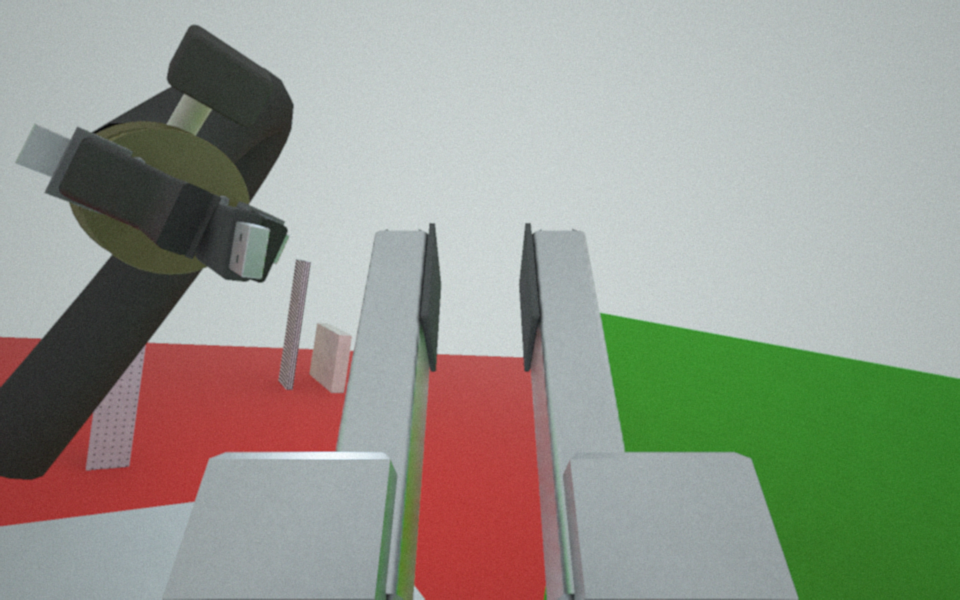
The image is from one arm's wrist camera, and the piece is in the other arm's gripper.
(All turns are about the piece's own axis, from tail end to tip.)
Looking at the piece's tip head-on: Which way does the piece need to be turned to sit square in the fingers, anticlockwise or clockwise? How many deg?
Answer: Clockwise, 14 degrees
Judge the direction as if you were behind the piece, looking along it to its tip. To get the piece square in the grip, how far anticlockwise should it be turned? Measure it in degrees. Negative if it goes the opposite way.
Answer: 14
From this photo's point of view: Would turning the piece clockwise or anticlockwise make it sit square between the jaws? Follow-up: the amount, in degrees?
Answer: Clockwise, 14 degrees
